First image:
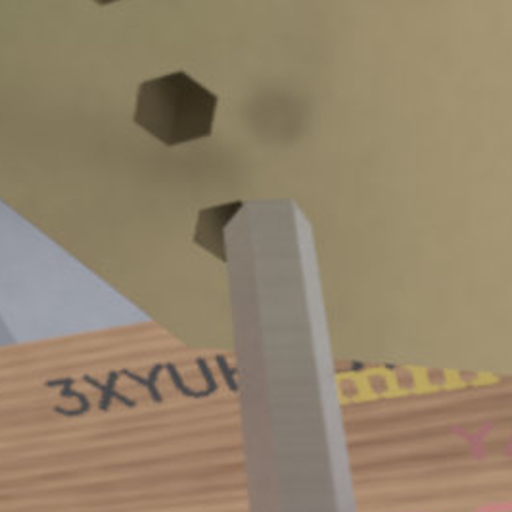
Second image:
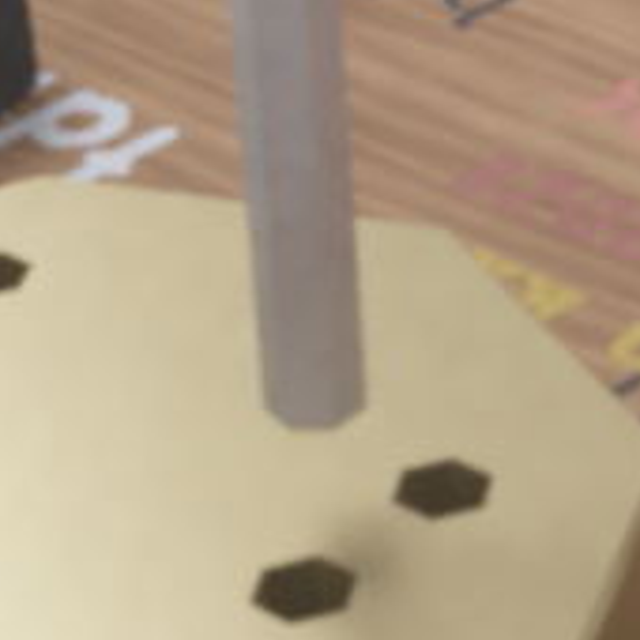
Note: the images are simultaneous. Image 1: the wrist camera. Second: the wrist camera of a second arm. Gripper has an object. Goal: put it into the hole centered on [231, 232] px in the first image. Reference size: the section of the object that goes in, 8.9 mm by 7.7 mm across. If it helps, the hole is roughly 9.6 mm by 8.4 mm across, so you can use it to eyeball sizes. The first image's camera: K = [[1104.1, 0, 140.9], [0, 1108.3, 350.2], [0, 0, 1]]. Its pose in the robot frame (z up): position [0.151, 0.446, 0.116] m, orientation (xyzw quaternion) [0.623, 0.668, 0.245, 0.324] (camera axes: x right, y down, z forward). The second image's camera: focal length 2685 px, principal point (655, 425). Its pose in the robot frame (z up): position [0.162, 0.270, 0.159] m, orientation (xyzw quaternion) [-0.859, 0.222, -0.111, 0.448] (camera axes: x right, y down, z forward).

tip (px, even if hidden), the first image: (266, 223)
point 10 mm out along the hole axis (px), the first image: (225, 293)
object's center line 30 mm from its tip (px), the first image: (298, 474)
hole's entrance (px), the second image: (442, 488)
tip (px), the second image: (316, 413)
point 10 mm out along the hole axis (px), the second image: (436, 394)
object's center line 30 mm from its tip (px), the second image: (289, 75)
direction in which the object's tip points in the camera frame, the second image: [0.02, 0.90, 0.43]
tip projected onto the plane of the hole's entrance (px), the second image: (324, 499)
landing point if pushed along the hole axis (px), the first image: (271, 167)
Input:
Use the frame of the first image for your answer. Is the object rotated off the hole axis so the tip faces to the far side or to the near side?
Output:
near side
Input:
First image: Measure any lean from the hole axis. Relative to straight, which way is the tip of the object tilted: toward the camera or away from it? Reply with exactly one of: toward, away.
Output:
toward
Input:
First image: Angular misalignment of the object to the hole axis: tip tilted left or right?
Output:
left
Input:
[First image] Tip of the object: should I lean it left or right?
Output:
Right.
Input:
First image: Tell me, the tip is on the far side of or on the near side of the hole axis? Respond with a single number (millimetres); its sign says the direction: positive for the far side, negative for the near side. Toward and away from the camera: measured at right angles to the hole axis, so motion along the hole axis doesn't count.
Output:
-10
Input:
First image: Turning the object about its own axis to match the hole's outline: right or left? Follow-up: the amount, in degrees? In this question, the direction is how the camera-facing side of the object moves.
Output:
left, 22°
